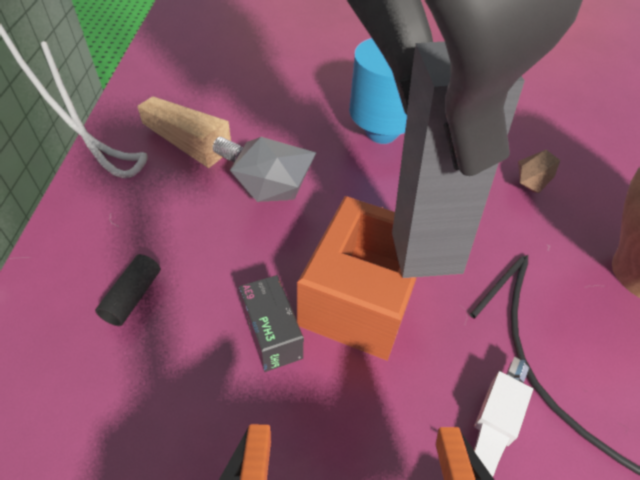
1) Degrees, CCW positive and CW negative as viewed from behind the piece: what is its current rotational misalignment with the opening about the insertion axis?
26.6°
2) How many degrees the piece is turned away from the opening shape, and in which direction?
26.6° counterclockwise
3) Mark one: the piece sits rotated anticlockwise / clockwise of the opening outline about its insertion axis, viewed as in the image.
anticlockwise
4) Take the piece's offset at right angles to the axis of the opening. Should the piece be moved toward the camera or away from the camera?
away from the camera
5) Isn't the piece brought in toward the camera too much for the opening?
Yes
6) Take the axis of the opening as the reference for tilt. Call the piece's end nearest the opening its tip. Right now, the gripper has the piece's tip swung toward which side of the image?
Right
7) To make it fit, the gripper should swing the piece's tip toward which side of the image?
Left
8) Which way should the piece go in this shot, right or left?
It should go left.
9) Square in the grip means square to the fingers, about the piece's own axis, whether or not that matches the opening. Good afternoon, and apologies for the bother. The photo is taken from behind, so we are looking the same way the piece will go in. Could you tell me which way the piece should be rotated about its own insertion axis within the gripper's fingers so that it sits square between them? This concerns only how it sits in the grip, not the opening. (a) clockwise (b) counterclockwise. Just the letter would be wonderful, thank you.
b
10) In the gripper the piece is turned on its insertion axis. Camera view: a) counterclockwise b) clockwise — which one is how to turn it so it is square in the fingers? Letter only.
a
